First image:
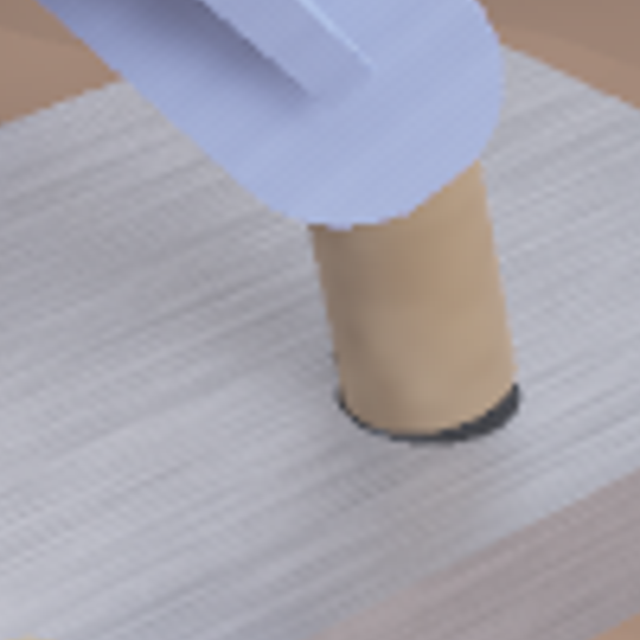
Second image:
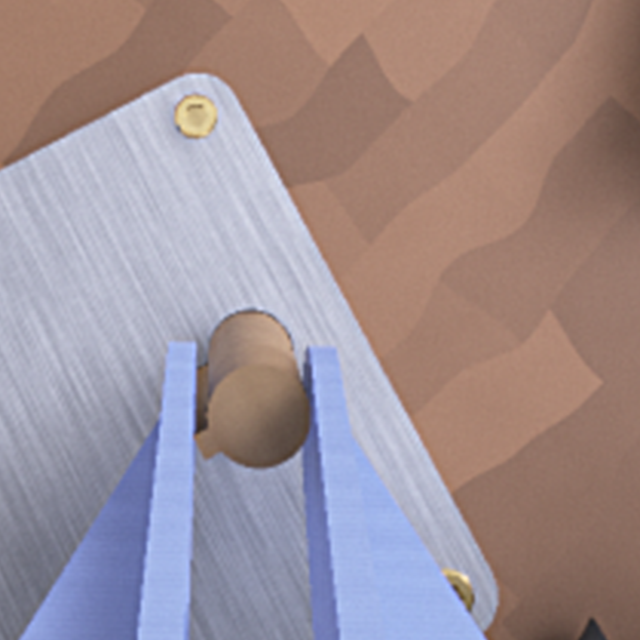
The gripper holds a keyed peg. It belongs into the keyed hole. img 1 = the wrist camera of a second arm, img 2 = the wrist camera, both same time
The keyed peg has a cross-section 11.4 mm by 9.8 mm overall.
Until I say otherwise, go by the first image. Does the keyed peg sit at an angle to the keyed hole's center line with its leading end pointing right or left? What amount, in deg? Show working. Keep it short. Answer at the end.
Leading end at (429, 378)
10 mm back along its center line: (400, 229)
If it were straight, that would be at (432, 220)
The difference has a component of 31.4 px left
At about 18.38 px/mm, that's 31.4 / 18.38 = 1.7 mm
Its tail end leans asin(1.7 / 10) = 10° that way, so its leading end points right
Final answer: right, 10°
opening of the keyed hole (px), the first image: (428, 394)
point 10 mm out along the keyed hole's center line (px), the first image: (431, 237)
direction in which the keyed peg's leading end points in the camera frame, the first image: [0.17, 0.87, 0.47]
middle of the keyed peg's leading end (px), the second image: (250, 353)
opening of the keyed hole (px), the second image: (250, 353)
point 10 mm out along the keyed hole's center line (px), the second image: (251, 356)
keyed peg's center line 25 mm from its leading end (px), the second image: (258, 410)
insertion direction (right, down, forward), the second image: [0.04, 0.19, 0.98]
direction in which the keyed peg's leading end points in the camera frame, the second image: [0.02, 0.01, 1.00]
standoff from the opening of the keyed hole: 1.0 mm
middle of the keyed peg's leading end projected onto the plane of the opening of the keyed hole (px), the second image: (250, 353)
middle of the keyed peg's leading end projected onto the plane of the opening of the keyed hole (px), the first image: (429, 394)
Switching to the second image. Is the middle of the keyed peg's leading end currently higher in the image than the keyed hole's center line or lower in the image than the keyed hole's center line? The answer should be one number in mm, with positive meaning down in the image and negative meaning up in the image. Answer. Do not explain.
0.0
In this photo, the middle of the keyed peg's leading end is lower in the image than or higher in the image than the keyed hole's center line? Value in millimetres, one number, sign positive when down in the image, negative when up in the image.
0.0
